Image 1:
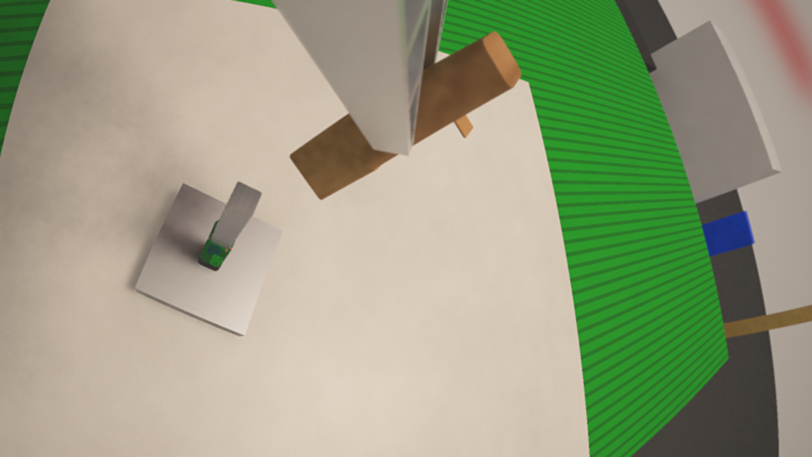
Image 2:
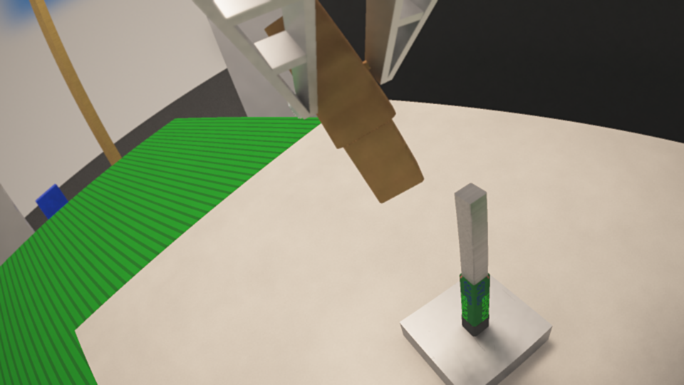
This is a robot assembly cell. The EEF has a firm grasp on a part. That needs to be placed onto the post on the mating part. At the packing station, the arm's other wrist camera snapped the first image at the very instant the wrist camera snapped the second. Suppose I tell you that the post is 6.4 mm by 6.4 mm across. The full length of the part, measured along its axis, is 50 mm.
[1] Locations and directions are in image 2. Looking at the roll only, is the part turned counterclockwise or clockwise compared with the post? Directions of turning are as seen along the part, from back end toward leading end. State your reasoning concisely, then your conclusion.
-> Across its leading end, its midline runs from (378, 193) to (421, 170)
Matched to the post, that would run from (381, 197) to (417, 167)
So it's rolled about 25° clockwise
Answer: clockwise

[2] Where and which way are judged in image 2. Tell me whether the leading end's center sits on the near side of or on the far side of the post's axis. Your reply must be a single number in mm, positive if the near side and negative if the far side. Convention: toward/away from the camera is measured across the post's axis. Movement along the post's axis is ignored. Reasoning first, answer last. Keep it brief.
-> Image 2: leading end at (399, 182), post at (470, 193)
Image 1: leading end at (318, 167), post at (244, 198)
Let g be the gap along the axis, d the offset away from image 2's camera, and s the offset to the right in image 2
s ≈ -17.7 mm
In image 2 it looks 4.2 mm out along the axis: 0.78 g + 0.62 d + 0.07 s = 4.2
In image 1 it looks 10.9 mm across the axis (right is positive): 0.88 d - 0.47 s = 10.9
Solving: g = 4.6 mm, d = 2.9 mm
Answer: -2.9

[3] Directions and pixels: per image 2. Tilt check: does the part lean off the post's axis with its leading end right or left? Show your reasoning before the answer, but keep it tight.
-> Leading end at (399, 182)
30 mm back along its center line: (337, 83)
If it were straight, that would be at (373, 73)
The difference has a component of 40.0 px left
At about 4.37 px/mm, that's 40.0 / 4.37 = 9.2 mm
Its back end leans asin(9.2 / 30) = 18° that way, so its leading end points right
Answer: right

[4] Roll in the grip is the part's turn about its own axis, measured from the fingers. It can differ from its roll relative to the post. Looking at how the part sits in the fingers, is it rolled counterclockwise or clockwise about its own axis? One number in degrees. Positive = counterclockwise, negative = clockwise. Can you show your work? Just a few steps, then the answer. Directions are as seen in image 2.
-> Across its leading end, its midline runs from (378, 193) to (421, 170)
Square in the fingers, that would run from (381, 197) to (417, 167)
So it's rolled about 27° clockwise
Answer: -27

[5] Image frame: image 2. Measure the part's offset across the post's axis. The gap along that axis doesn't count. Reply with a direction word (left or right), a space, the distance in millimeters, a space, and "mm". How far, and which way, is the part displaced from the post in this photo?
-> left 17.7 mm

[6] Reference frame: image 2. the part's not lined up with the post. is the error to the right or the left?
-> to the left

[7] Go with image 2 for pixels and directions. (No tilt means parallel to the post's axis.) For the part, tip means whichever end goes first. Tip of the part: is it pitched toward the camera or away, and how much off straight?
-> Toward, 7°

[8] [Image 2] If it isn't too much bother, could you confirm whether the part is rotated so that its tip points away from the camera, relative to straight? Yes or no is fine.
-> No
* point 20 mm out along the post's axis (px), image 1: (266, 163)
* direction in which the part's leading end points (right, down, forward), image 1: [-0.75, 0.31, 0.59]
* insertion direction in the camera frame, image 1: [-0.52, 0.27, 0.81]
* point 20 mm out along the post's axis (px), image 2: (463, 124)
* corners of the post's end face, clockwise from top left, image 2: (453, 193), (470, 182), (487, 192), (469, 204)
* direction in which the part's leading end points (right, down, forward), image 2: [0.53, 0.76, 0.37]
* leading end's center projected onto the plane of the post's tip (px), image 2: (402, 196)
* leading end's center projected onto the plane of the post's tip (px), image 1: (311, 174)

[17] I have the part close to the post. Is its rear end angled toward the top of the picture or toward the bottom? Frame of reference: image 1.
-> Top
